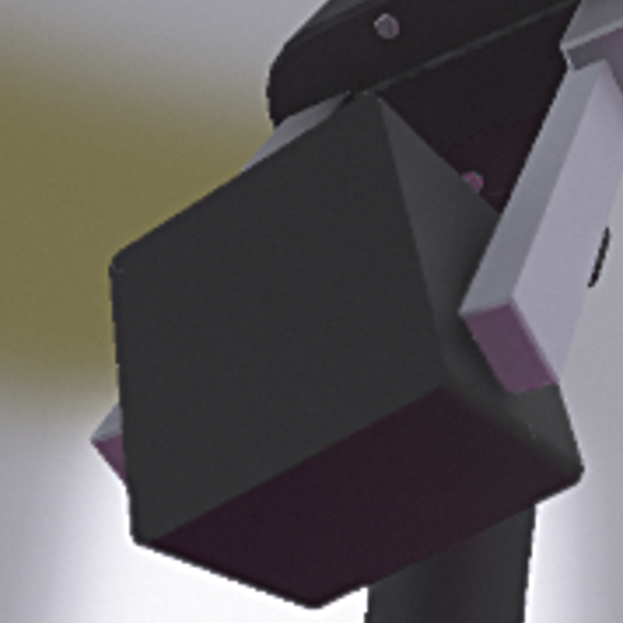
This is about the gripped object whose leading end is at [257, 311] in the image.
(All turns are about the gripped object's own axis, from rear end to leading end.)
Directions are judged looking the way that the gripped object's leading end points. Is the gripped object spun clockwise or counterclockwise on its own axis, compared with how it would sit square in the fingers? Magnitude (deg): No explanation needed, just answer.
Clockwise, 12 degrees
